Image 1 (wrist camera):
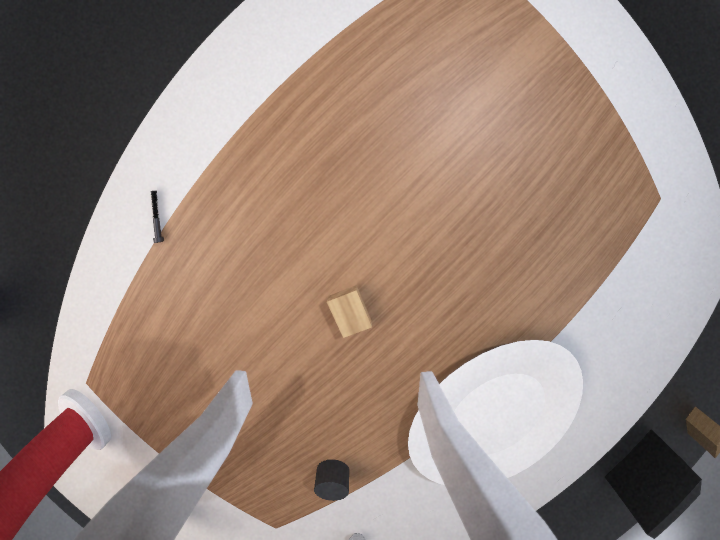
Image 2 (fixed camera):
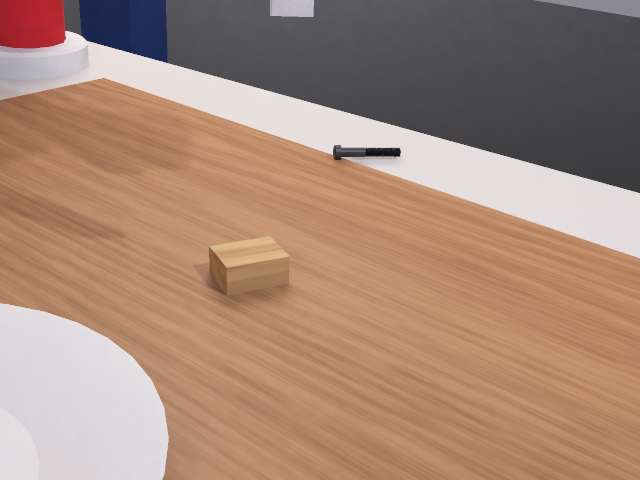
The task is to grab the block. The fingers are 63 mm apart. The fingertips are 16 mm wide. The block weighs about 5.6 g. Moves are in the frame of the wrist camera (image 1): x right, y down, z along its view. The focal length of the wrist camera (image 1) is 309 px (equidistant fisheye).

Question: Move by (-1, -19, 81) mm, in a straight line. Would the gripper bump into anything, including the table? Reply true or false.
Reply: false

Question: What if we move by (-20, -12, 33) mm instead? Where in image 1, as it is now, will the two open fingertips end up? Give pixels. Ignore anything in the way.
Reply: (233, 337) and (363, 340)

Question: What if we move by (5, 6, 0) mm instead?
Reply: (264, 404) and (432, 403)

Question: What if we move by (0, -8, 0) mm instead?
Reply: (247, 369) and (419, 369)

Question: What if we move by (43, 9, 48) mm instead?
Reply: (363, 373) and (479, 366)

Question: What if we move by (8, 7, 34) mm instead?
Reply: (289, 378) and (421, 377)

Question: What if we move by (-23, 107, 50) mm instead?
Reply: (261, 502) and (357, 508)

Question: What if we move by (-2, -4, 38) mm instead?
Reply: (271, 353) and (401, 353)

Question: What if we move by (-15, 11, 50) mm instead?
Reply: (256, 371) and (372, 373)
